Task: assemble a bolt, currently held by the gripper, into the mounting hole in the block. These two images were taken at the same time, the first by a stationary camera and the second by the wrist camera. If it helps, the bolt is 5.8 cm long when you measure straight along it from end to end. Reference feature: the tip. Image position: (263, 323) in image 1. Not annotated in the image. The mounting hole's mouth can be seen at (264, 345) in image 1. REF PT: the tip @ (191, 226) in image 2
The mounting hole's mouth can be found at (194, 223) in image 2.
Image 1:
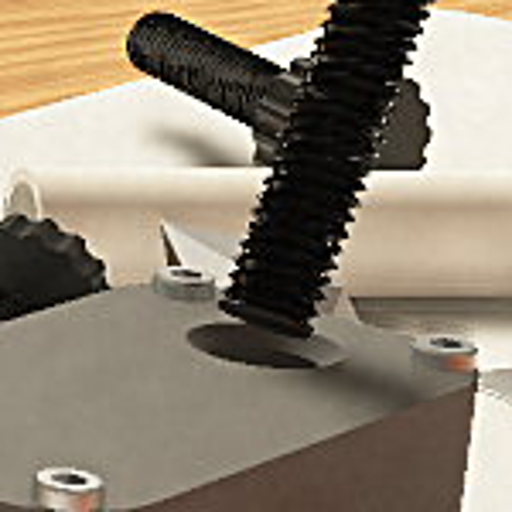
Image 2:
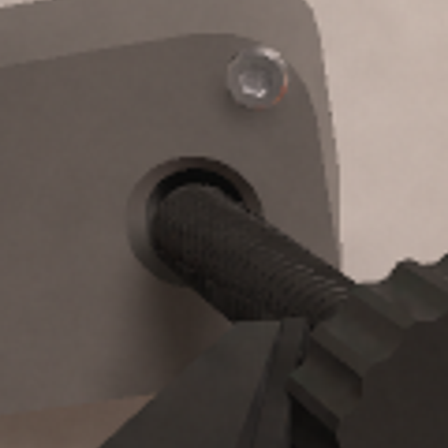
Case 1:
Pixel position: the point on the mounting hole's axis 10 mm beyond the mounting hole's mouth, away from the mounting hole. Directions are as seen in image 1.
(276, 247)
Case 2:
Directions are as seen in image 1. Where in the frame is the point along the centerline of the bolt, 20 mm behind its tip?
(333, 134)
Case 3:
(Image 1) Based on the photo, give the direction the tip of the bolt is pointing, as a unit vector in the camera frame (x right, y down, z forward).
[-0.36, 0.93, -0.05]
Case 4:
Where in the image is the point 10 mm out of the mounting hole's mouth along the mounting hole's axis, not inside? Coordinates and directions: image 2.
(185, 258)
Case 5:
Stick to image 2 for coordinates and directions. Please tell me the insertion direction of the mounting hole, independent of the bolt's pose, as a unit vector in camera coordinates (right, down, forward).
[-0.08, -0.46, 0.89]
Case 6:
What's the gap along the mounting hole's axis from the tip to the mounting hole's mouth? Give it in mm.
2.1 mm
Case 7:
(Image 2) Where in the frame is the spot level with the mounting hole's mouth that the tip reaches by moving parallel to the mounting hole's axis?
(193, 219)
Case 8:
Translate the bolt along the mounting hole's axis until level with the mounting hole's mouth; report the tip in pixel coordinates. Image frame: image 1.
(260, 343)
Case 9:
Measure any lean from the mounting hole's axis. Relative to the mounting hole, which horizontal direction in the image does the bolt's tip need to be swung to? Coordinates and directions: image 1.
Right
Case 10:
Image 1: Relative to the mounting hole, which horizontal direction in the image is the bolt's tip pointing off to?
Left
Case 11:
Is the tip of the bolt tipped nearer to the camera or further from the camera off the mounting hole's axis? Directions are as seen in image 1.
Nearer
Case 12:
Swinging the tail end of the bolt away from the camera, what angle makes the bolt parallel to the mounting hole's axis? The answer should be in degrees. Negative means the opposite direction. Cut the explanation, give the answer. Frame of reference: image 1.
-23
